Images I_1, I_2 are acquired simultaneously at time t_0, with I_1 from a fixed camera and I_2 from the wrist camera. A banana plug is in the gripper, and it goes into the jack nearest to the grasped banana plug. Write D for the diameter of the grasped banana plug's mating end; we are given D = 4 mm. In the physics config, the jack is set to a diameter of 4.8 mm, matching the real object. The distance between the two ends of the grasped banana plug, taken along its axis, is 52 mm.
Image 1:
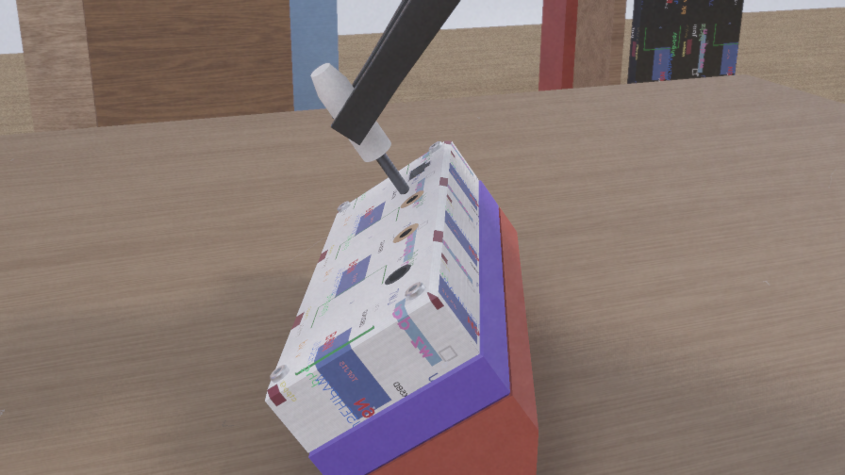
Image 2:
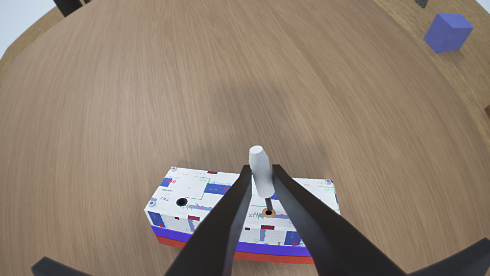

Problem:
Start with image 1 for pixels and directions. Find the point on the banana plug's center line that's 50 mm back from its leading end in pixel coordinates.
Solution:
x=323, y=73
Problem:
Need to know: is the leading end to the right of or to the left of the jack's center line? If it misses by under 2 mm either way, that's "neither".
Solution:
neither
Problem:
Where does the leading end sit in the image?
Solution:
x=405, y=191
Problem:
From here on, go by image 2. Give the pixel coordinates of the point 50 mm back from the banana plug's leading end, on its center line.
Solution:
x=256, y=151
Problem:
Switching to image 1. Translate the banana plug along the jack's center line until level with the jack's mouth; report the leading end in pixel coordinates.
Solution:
x=411, y=199
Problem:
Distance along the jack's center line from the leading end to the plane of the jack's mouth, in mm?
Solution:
3 mm
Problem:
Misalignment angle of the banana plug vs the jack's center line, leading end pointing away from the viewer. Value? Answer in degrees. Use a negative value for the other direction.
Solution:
12
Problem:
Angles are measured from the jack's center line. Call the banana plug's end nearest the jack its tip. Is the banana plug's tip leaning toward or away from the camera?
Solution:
It's leaning away from the camera.
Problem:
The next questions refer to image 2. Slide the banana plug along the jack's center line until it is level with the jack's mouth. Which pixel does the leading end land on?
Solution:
x=269, y=212
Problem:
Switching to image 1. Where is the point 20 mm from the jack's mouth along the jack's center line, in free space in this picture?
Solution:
x=378, y=152
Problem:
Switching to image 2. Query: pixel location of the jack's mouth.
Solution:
x=268, y=212
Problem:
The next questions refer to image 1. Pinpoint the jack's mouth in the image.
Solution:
x=412, y=199
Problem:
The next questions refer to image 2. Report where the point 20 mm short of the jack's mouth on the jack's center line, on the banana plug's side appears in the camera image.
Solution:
x=270, y=192
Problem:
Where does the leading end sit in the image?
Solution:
x=270, y=209
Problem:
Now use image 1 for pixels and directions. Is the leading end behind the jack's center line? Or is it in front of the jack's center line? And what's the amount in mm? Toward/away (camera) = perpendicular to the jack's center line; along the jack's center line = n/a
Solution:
Behind, 1 mm
